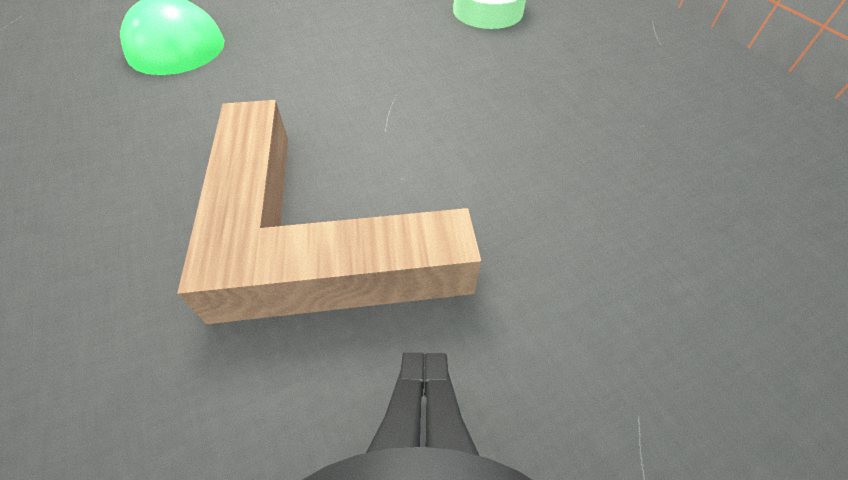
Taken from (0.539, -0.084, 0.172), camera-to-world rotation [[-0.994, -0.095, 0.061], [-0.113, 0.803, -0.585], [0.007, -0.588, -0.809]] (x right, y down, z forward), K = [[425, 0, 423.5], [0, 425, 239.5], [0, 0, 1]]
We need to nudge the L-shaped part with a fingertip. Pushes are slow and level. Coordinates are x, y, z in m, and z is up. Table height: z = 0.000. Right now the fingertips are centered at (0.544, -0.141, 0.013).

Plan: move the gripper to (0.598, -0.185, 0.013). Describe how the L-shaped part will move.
It slides along with almost no turn.
